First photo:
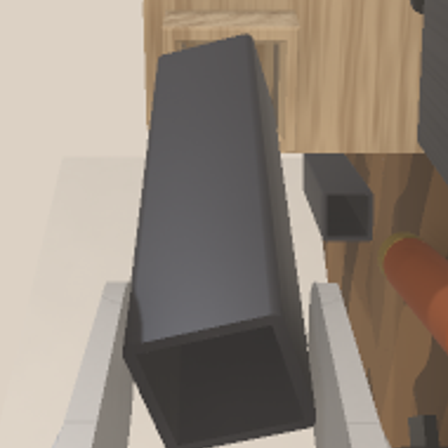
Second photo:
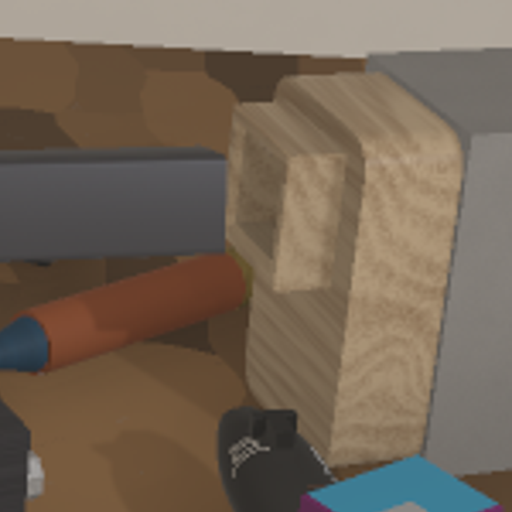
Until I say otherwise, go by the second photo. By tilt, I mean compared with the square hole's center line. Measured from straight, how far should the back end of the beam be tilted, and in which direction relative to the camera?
7°, toward the camera
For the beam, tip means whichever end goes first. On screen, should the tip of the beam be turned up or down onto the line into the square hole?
up
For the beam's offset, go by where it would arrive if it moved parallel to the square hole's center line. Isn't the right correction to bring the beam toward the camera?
No
